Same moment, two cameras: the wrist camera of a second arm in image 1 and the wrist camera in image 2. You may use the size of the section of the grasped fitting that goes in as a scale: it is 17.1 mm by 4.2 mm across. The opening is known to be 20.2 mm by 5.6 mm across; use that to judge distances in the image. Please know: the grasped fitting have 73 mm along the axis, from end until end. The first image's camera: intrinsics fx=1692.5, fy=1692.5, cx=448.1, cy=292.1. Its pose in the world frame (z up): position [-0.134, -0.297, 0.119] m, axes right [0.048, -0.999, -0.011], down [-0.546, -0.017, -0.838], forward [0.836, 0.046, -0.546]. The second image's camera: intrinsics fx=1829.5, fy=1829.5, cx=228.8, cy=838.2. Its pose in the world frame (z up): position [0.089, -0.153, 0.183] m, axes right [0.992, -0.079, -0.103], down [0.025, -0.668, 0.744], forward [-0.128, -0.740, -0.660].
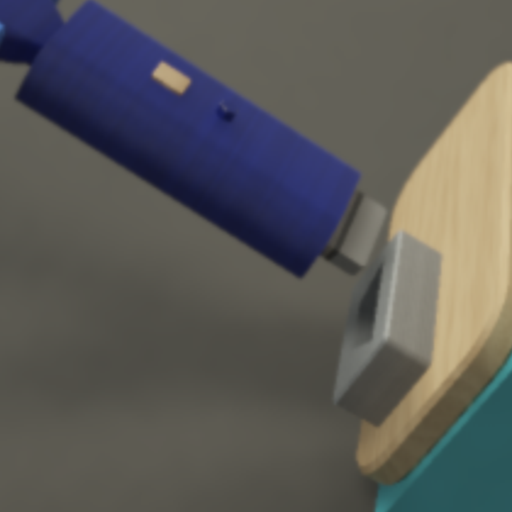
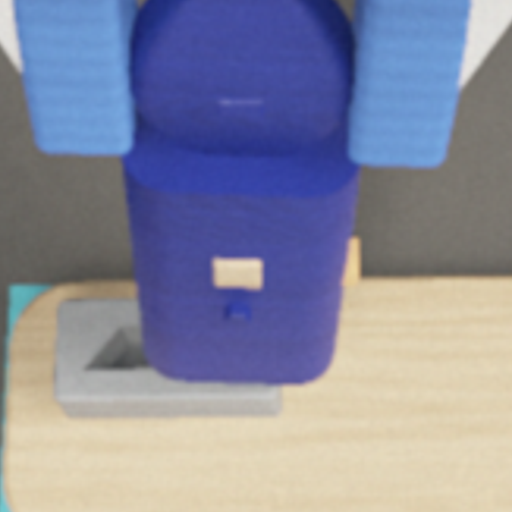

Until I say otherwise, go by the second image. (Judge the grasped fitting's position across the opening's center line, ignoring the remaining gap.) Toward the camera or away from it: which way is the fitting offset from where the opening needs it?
Toward

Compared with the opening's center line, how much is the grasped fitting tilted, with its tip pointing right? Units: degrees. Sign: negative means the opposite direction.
-7.1

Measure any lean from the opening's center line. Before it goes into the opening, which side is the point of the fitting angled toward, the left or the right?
It's angled toward the left.
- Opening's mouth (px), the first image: (367, 311)
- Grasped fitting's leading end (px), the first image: (368, 248)
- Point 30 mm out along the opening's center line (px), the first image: (170, 196)
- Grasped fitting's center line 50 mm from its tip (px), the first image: (49, 44)
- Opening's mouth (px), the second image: (165, 347)
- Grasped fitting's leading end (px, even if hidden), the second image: (239, 362)
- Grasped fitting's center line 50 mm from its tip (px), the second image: (241, 137)
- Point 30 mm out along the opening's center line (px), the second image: (119, 235)
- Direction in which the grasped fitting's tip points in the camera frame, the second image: [0.00, 0.15, 0.99]
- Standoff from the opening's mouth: 2.7 mm
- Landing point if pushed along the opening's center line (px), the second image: (242, 370)
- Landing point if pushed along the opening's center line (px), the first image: (385, 258)

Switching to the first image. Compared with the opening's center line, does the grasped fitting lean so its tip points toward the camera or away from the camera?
Toward

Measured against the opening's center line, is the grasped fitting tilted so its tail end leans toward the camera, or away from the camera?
Away

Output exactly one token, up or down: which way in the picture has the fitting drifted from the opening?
up
